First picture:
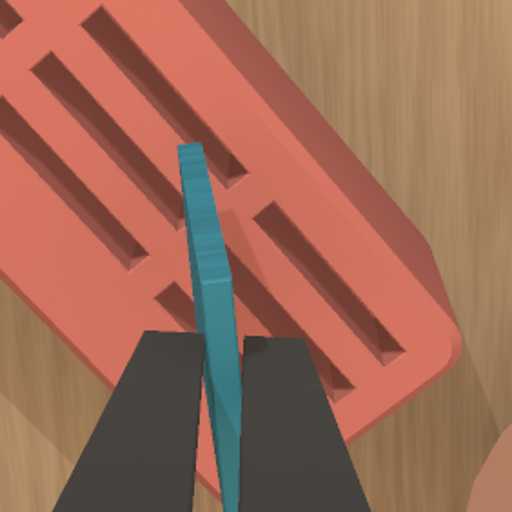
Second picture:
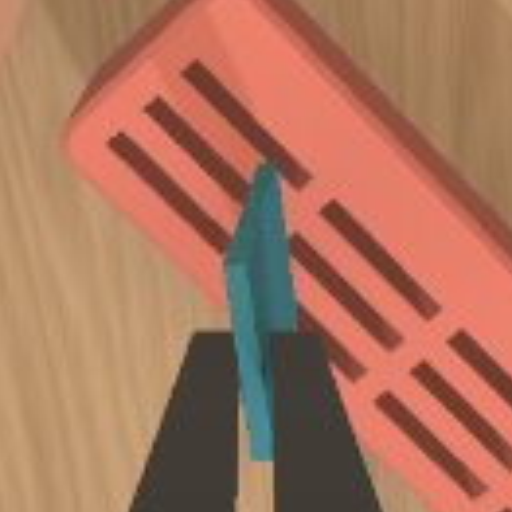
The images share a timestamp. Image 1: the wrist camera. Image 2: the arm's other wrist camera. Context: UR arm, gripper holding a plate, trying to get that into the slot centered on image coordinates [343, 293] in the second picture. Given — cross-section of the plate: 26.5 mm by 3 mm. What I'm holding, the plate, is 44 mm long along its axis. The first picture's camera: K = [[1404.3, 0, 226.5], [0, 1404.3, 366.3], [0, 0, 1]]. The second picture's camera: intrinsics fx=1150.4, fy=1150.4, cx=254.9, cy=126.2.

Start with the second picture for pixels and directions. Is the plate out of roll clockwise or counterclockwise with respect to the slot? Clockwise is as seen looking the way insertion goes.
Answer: Clockwise

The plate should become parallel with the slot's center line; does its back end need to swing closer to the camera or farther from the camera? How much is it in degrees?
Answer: Farther, 2 degrees

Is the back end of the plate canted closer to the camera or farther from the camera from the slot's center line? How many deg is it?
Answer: Closer, 2 degrees

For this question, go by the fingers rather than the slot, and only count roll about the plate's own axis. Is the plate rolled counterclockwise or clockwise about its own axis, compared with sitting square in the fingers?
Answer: Counterclockwise

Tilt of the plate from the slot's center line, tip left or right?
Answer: Right

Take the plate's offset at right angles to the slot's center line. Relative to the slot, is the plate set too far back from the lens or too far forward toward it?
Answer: Too far forward toward the lens, 12.4 mm.
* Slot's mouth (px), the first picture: [115, 144]
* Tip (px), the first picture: [199, 245]
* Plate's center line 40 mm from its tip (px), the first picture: [225, 389]
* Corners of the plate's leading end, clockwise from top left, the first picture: [176, 144], [201, 141], [220, 340], [197, 342]
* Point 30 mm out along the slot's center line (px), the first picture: [89, 219]
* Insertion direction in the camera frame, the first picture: [0.02, -0.41, 0.91]
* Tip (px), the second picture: [278, 240]
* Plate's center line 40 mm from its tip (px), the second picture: [252, 352]
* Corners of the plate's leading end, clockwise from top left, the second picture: [258, 162], [276, 160], [298, 316], [280, 318]
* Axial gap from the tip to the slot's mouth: 4.3 mm
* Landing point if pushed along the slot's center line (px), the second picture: [278, 230]
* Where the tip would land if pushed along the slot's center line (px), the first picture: [200, 234]
